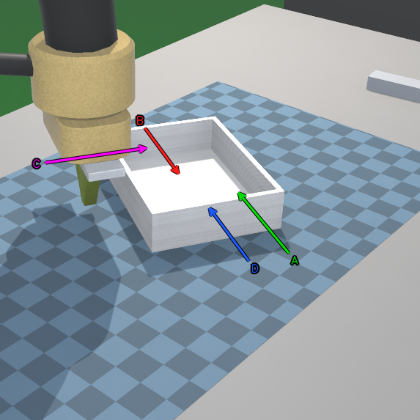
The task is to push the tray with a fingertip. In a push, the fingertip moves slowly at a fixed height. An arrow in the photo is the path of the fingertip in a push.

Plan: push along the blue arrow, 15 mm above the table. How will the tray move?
It slides along with almost no turn.

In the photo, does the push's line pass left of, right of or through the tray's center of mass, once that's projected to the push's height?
Through it

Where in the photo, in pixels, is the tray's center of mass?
(186, 183)

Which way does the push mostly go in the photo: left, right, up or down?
up
